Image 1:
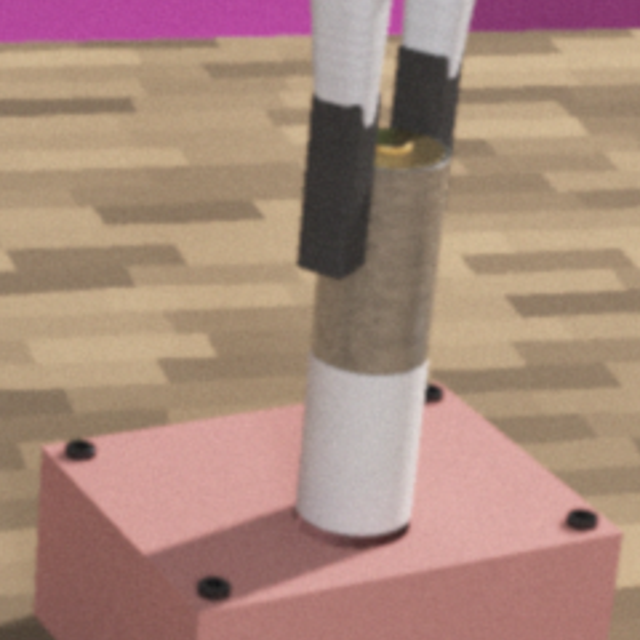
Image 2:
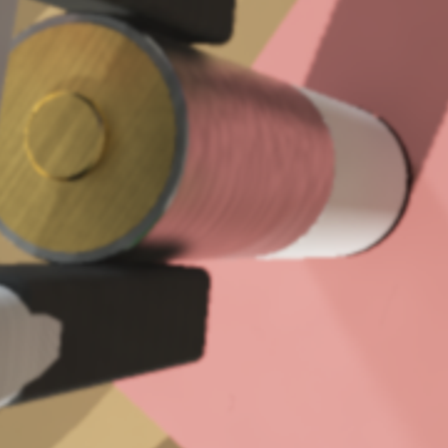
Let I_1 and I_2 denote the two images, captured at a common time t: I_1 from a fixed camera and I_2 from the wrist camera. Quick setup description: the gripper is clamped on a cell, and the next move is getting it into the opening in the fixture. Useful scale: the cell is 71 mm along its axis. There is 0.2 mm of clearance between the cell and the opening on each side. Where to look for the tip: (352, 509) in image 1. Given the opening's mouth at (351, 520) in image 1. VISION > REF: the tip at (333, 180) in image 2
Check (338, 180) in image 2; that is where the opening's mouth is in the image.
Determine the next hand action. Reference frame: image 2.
It's lined up and straight, so guide it straight in.
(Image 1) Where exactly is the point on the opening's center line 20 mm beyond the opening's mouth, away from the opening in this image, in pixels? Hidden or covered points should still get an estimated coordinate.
(361, 421)
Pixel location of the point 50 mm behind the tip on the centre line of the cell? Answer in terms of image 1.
(378, 255)
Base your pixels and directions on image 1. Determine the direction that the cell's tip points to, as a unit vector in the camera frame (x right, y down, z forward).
[-0.06, 0.88, 0.47]
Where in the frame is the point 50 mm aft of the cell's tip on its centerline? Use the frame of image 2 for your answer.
(177, 154)
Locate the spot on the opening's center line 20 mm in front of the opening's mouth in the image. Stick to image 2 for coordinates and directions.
(290, 173)
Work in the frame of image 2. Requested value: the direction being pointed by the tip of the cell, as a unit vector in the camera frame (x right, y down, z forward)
[0.33, 0.05, 0.94]
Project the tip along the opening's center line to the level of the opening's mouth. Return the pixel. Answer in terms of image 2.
(338, 180)
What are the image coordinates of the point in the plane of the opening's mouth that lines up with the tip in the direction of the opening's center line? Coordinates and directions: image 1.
(351, 520)
